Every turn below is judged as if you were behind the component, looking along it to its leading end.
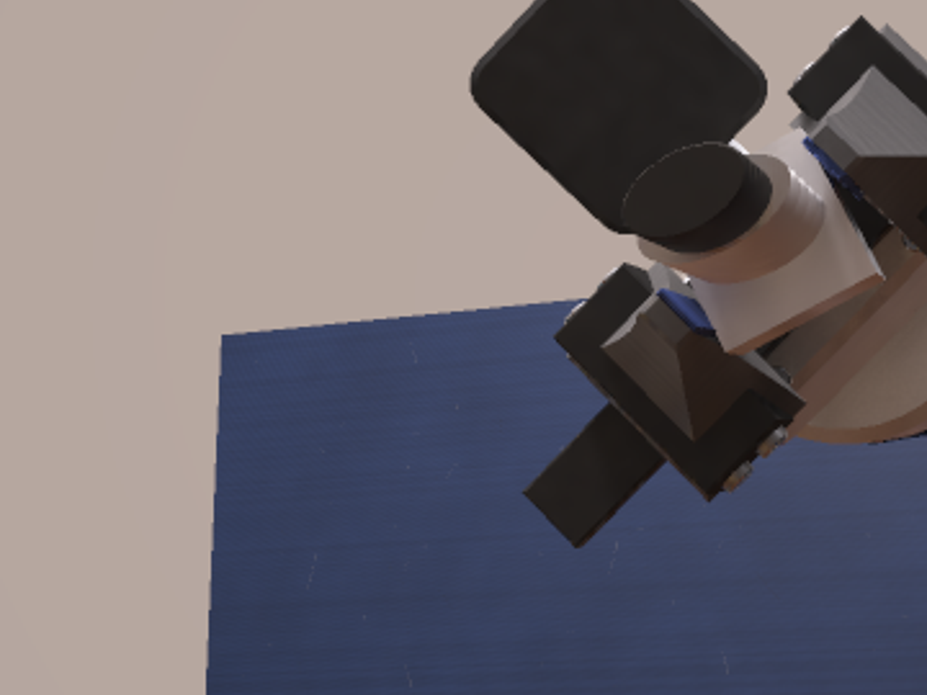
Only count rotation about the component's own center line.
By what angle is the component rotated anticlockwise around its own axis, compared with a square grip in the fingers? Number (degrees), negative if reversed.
18
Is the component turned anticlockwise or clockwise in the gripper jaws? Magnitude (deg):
Anticlockwise, 18°
